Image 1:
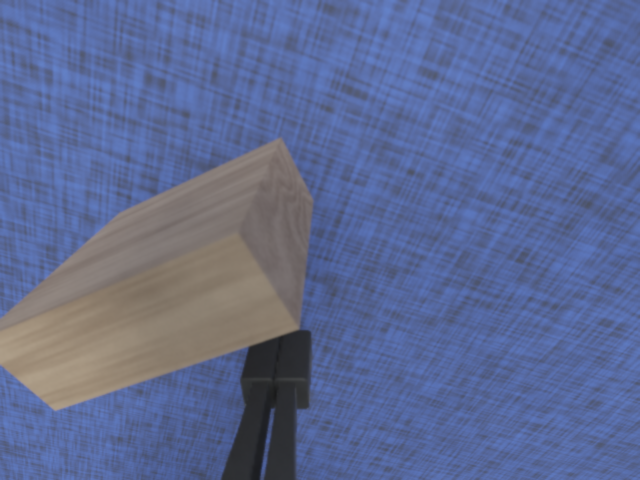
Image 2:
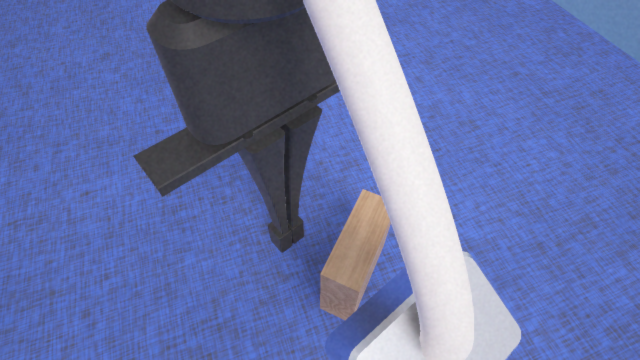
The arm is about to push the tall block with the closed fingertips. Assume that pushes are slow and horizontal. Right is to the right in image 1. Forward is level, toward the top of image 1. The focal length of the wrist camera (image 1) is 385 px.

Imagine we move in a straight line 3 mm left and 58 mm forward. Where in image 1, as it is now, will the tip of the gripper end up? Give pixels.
[264, 193]

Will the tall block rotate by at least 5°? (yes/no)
yes
